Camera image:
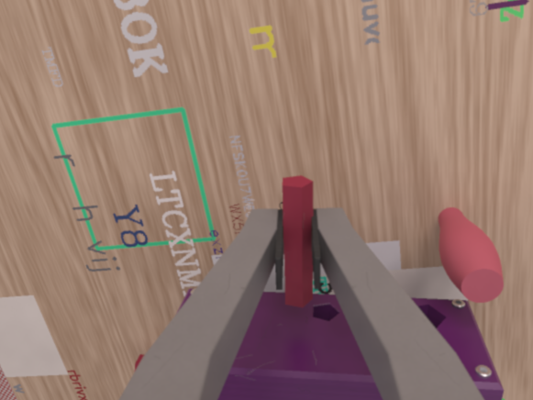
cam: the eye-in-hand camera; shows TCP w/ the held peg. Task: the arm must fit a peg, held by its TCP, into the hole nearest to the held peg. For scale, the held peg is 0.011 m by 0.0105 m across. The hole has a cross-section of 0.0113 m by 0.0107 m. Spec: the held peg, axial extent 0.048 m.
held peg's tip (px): x=297, y=298
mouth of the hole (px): x=324, y=311
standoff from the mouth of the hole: 12.0 mm
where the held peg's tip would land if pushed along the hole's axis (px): x=298, y=323
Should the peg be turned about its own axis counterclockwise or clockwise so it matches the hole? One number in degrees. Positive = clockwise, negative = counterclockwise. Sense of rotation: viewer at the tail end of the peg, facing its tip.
5
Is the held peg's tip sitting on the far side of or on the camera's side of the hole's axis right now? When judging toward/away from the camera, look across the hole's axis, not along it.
camera's side
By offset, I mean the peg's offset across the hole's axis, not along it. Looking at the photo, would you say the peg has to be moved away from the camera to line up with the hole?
Yes
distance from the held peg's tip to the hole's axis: 13.3 mm
